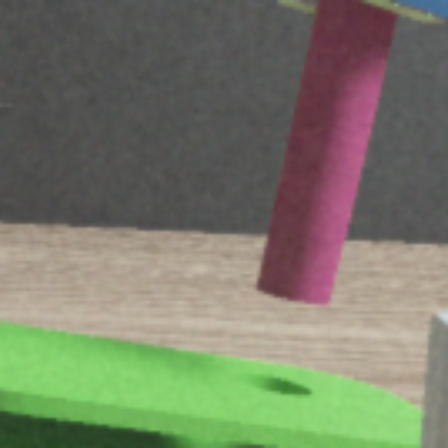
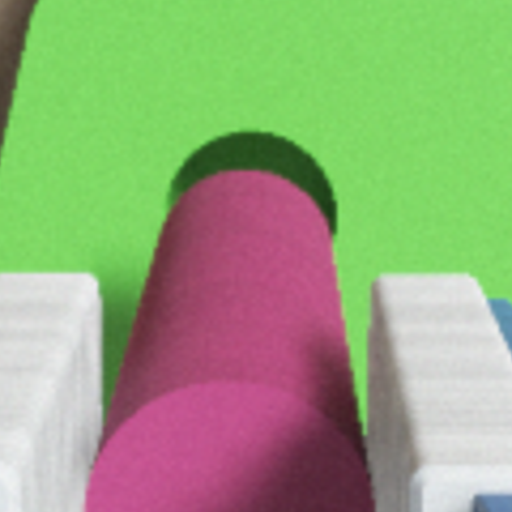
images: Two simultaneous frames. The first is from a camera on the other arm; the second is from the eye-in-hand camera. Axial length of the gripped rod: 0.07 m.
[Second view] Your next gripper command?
It's lined up and straight, so push it straight in.
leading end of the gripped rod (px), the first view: [292, 297]
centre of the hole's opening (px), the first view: [274, 384]
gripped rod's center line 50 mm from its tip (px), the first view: [348, 49]
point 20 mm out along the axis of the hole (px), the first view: [294, 292]
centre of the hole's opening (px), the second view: [250, 218]
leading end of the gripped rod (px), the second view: [244, 259]
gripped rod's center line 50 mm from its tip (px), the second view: [235, 419]
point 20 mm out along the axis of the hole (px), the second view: [248, 260]
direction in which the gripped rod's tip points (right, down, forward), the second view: [0.02, -0.30, 0.95]
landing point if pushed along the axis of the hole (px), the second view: [247, 219]
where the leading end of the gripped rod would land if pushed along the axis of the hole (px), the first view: [272, 383]
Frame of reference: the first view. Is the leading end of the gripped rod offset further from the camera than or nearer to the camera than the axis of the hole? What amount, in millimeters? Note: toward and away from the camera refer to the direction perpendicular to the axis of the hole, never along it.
further, 0.2 mm
